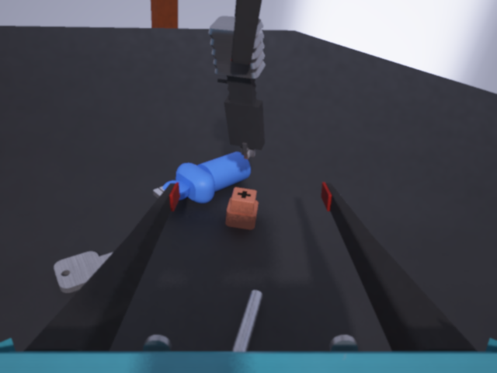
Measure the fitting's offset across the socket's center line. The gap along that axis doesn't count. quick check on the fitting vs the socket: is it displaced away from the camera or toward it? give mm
toward the camera, 3.9 mm

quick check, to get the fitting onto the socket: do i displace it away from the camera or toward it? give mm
away from the camera, 3.9 mm

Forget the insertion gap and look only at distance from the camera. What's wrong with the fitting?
Too close to the camera.

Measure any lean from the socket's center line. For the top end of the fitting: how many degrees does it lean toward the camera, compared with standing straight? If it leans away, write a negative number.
+15.8°

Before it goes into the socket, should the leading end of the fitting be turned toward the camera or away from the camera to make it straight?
toward

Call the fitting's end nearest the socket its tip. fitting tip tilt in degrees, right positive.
9.0
